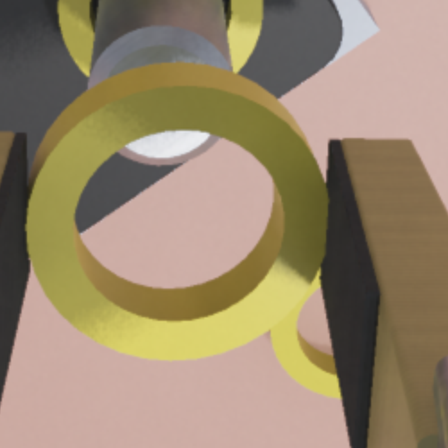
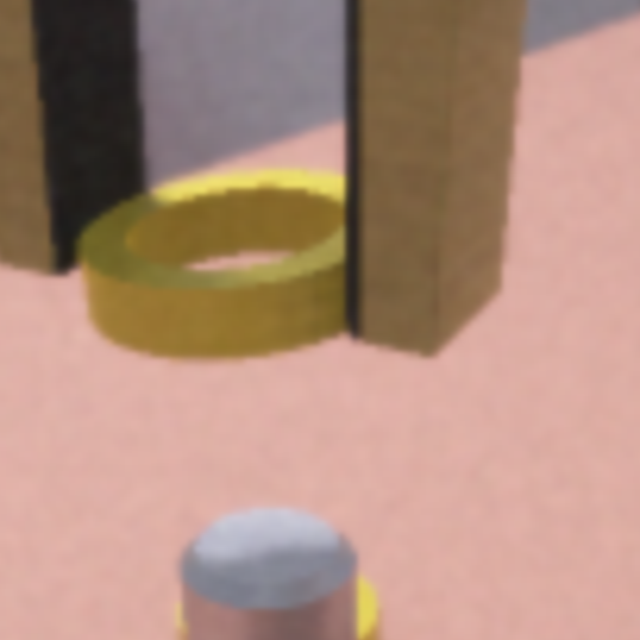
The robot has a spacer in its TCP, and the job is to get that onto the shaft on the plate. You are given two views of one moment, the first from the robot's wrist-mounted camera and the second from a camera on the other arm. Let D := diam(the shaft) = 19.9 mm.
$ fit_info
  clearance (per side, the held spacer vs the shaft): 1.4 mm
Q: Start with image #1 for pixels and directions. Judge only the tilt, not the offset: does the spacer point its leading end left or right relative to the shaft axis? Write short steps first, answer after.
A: Leading end at (172, 199)
10 mm back along its center line: (180, 238)
If it were straight, that would be at (173, 238)
The difference has a component of 7.0 px right
At about 9.48 px/mm, that's 7.0 / 9.48 = 0.7 mm
Its rear end leans asin(0.7 / 10) = 4° that way, so its leading end points left
=> Left

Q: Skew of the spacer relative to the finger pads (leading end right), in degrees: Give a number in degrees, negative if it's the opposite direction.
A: -6

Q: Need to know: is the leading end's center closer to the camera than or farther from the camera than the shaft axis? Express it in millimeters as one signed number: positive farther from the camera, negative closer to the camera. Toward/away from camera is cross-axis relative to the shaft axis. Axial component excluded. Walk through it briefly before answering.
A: Image #1: leading end at (172, 199), shaft at (161, 102)
Image #2: leading end at (245, 295), shaft at (266, 544)
Let g be the gap along the axis, d the offset away from image #1's camera, and s the offset to the right in image #1
s ≈ 1.2 mm
In image #1 it looks 10.9 mm out along the axis: 0.36 g + 0.93 d - 0.01 s = 10.9
In image #2 it looks 26.0 mm out along the axis: 0.85 g + 0.47 d + 0.25 s = 26.0
Solving: g = 30.2 mm, d = 0.0 mm
=> 0.0
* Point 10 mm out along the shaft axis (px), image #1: (161, 130)
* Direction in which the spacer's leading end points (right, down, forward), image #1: [-0.05, -0.40, 0.92]
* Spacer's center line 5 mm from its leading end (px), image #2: (239, 250)
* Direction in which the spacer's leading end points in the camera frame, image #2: [0.12, 0.88, 0.47]
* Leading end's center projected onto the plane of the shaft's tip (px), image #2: (258, 542)
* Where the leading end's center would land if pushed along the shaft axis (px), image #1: (170, 102)
